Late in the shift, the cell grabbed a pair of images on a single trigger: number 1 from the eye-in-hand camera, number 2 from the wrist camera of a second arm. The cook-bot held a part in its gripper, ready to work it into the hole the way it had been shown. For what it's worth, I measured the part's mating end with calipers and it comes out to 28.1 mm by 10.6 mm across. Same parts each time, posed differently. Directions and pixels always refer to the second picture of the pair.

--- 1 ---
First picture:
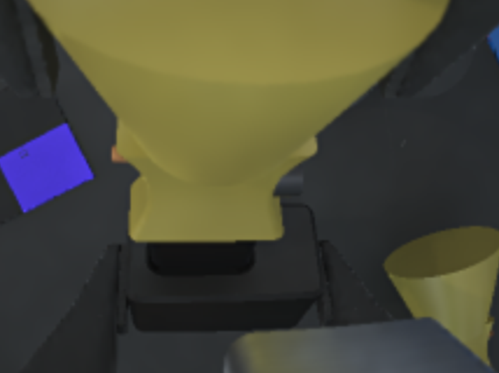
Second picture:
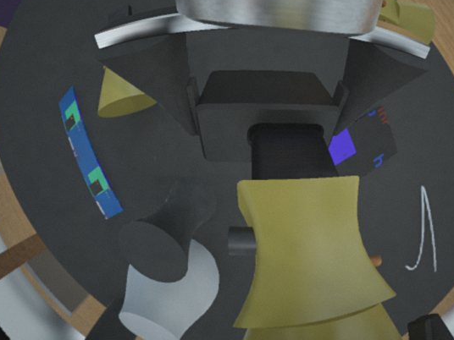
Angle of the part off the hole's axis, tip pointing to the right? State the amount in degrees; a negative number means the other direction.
0

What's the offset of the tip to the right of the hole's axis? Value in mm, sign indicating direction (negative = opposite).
0.0

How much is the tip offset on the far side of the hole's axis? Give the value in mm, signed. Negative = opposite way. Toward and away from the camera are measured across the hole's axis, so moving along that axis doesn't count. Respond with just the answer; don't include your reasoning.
0.0

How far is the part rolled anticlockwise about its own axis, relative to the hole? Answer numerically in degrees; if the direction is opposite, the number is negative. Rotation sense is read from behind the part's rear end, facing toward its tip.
0

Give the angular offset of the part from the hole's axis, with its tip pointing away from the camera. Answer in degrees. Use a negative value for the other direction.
0
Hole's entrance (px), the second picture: [286, 136]
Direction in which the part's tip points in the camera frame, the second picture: [0.00, -0.65, 0.76]

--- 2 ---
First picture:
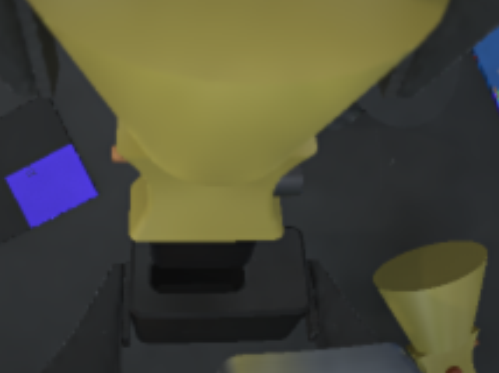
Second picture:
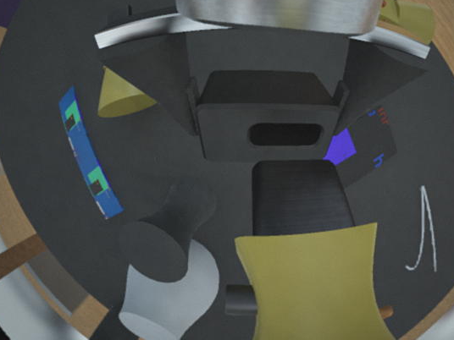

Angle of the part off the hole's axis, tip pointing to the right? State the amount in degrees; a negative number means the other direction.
0

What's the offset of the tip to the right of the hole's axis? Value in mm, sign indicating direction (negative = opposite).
0.0

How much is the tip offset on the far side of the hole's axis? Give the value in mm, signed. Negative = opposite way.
0.0

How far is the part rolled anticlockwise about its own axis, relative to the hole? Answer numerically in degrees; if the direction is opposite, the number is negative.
0

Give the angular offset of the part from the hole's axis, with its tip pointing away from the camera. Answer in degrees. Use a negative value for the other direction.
0
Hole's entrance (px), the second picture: [286, 136]
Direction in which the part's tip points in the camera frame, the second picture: [0.00, -0.65, 0.76]

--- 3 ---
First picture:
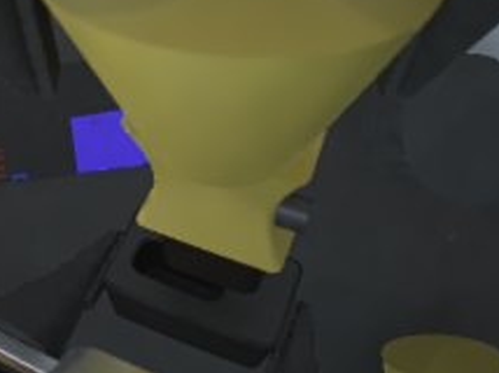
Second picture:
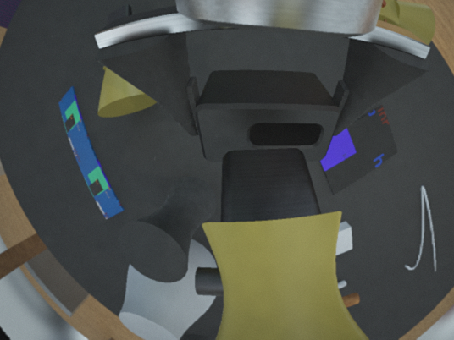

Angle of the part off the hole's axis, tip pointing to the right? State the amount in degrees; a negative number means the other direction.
-2

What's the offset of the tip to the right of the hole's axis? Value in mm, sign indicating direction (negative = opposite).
-9.7

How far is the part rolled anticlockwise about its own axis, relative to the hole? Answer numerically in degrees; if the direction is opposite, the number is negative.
0

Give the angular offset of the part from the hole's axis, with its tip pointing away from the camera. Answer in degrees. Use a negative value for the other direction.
-4
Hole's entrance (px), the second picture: [286, 136]
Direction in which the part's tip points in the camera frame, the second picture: [-0.06, -0.70, 0.71]
